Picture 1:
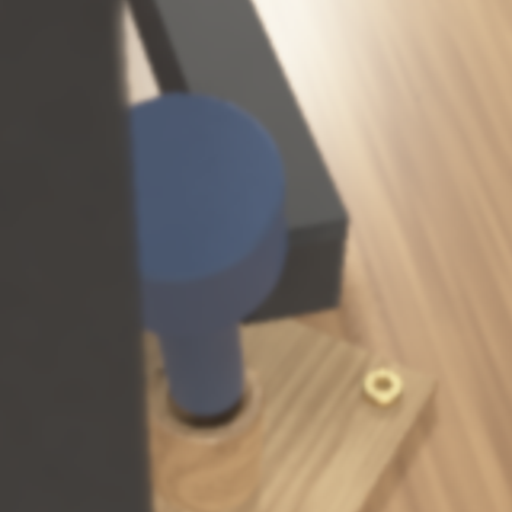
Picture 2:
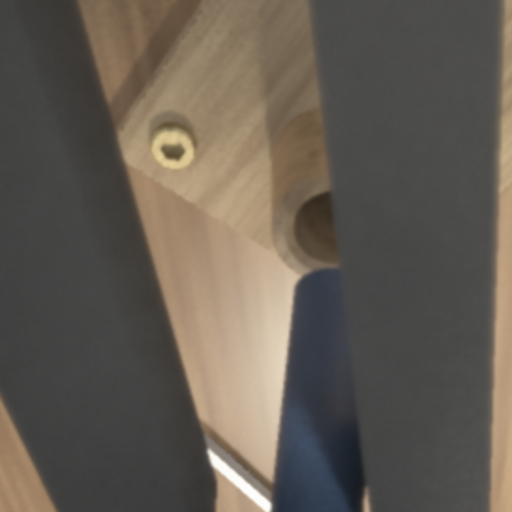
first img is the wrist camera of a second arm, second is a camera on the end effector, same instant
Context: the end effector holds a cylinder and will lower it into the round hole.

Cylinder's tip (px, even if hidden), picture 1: (206, 380)
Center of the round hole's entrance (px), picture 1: (205, 393)
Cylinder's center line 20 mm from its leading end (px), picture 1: (194, 302)
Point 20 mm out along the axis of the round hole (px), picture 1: (206, 276)
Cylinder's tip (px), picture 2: (335, 291)
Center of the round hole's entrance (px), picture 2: (336, 232)
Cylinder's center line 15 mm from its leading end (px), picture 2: (325, 412)
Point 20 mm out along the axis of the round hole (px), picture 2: (346, 353)
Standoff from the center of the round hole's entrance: 0.0062 m
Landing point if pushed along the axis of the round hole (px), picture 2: (332, 257)
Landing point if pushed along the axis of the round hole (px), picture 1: (206, 414)

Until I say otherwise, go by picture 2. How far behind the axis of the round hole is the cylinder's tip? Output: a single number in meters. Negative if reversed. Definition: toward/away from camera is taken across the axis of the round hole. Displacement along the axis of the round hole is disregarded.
0.0031

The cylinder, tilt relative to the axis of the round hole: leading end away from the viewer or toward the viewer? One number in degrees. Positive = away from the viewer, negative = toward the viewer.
-15

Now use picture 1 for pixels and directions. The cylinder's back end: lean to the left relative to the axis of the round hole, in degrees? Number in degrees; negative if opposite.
4

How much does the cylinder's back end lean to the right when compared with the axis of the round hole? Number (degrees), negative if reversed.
-4
